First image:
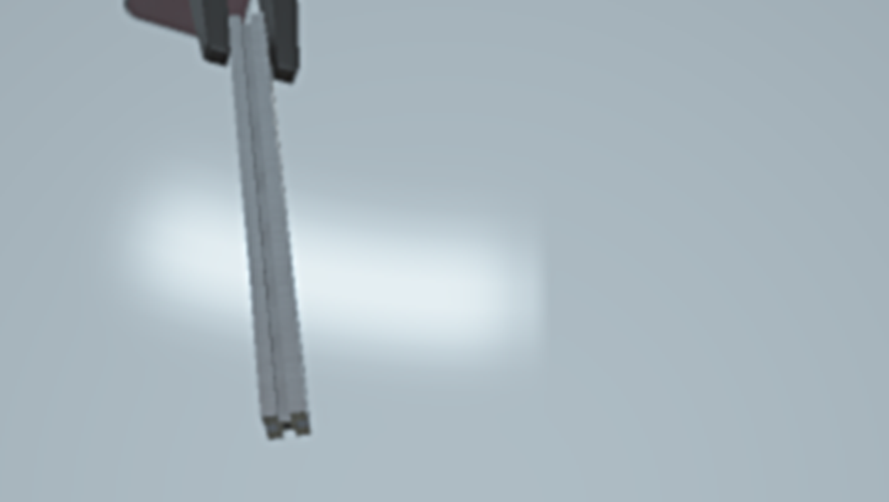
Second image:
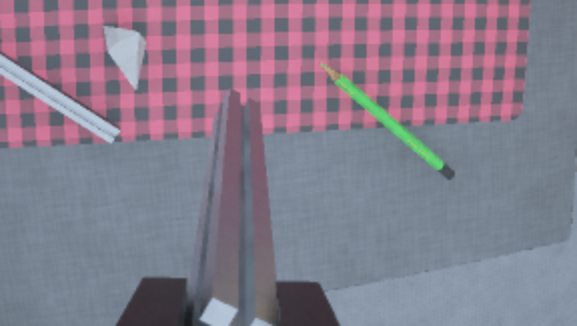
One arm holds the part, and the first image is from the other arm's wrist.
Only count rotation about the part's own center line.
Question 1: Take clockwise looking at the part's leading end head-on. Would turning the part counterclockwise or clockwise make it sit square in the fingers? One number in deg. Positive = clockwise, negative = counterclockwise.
26
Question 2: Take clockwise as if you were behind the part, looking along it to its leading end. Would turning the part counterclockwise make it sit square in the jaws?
Yes
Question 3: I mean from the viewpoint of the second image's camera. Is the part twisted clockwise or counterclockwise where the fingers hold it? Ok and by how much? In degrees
Clockwise, 26°
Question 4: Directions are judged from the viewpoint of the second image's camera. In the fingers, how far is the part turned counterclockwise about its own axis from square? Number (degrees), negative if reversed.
-26
